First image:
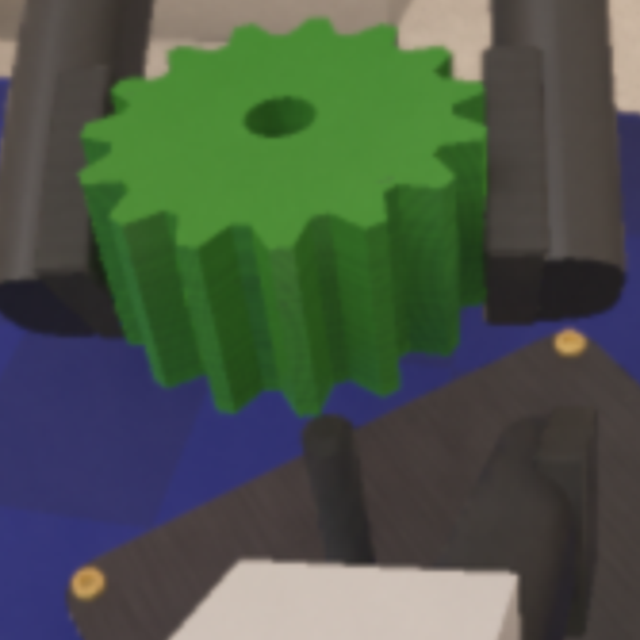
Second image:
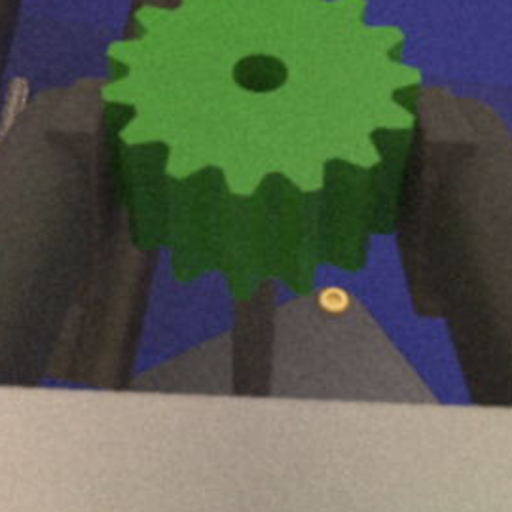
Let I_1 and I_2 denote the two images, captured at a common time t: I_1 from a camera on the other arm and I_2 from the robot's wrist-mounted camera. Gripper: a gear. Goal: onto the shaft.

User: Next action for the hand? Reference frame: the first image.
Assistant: It's lined up and straight, so push it straight on.
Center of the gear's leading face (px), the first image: [302, 278]
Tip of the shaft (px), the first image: [326, 426]
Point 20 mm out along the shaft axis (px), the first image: [306, 304]
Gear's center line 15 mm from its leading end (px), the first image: [286, 165]
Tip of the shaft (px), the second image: [254, 280]
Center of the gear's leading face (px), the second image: [257, 180]
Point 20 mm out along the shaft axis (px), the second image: [257, 197]
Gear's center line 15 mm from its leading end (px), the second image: [259, 105]
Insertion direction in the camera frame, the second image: [0.03, 0.70, 0.71]
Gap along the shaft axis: 23.8 mm
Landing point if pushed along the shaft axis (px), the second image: [255, 281]
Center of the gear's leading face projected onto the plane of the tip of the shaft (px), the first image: [326, 425]
